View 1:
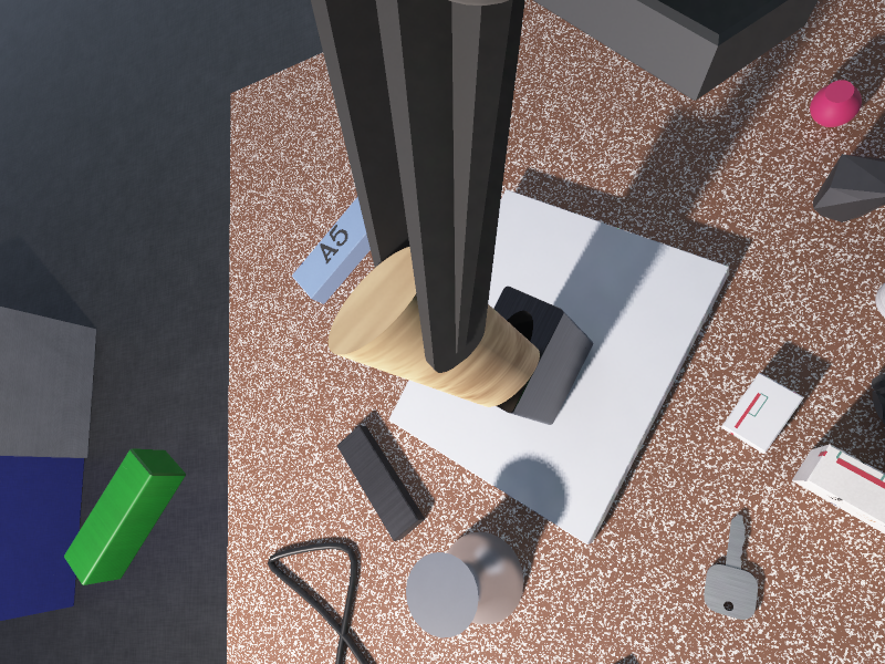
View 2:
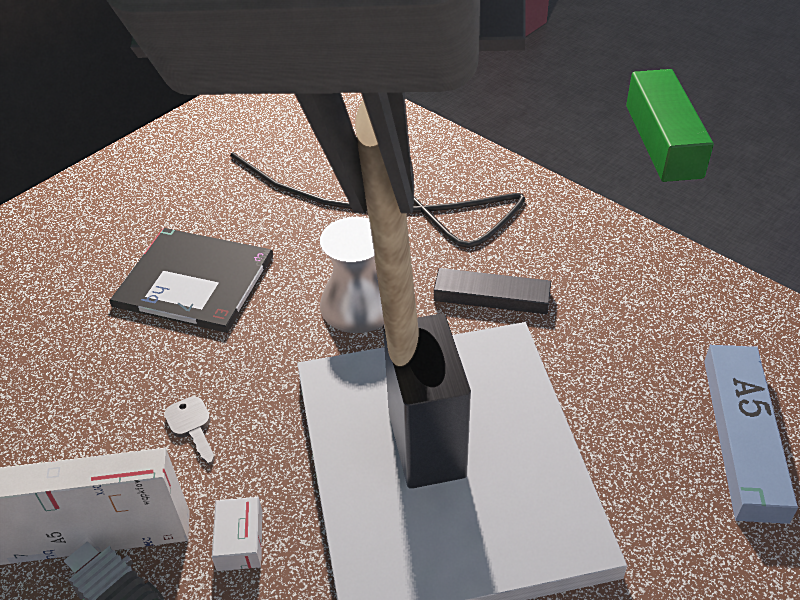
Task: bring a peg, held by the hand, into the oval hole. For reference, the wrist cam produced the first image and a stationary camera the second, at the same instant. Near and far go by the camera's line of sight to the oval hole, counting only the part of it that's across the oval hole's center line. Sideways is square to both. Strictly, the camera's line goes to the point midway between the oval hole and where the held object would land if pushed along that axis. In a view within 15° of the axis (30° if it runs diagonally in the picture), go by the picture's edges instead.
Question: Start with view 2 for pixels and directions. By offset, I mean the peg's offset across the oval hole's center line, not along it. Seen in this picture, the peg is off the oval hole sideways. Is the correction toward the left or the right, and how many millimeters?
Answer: Toward the right, 9.7 mm
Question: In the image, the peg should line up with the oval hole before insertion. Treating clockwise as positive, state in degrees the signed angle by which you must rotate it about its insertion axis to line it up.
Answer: -17°
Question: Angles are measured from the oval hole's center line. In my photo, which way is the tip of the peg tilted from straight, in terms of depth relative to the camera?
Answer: Away from the camera
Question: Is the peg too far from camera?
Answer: Yes
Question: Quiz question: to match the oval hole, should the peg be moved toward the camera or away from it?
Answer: Toward it
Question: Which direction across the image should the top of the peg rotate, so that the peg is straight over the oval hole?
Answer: Right
